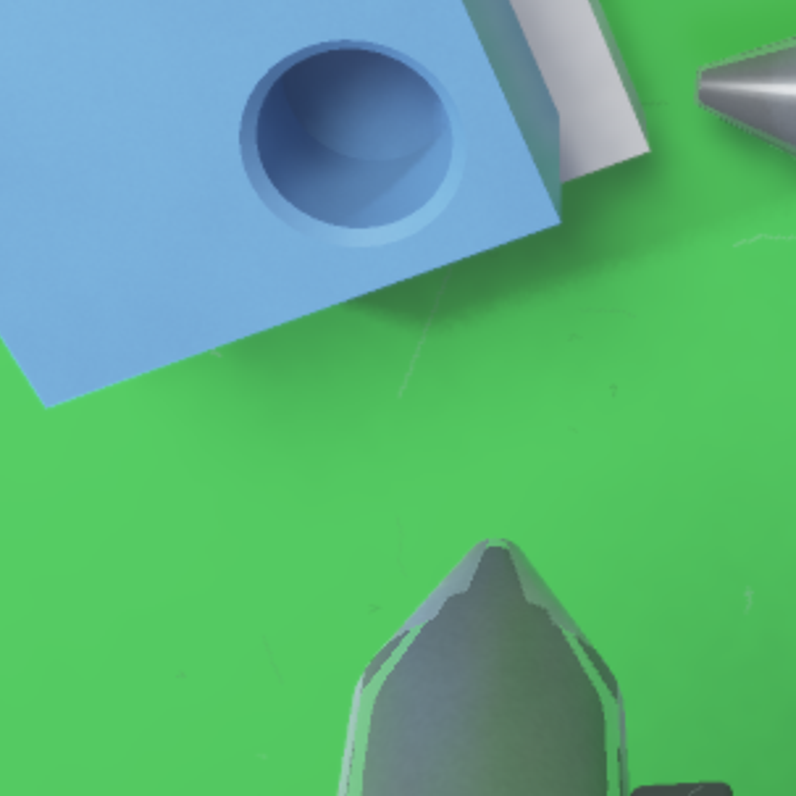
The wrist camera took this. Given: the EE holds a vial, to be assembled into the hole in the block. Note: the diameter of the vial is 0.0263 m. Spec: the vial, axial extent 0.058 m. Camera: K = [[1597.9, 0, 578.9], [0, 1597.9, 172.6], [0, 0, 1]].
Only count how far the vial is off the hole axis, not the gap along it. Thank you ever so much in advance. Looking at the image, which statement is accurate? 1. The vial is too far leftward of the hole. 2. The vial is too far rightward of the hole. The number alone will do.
2

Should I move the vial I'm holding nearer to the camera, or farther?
I should move it nearer.
